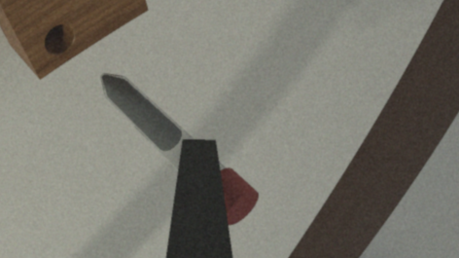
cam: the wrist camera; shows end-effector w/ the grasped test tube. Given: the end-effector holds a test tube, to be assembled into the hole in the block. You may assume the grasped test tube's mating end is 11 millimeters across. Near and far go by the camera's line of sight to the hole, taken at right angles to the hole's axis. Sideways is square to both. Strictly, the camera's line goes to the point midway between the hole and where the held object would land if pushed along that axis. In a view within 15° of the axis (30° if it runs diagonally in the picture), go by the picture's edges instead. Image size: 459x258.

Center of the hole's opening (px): (59, 39)
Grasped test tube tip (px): (103, 75)
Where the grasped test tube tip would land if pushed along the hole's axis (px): (64, 39)
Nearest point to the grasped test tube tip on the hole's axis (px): (98, 76)

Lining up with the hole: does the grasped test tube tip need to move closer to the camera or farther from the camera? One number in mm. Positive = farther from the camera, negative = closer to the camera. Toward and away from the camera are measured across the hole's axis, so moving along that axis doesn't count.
-1.6

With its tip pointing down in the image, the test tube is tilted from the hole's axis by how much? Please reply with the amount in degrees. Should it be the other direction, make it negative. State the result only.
0
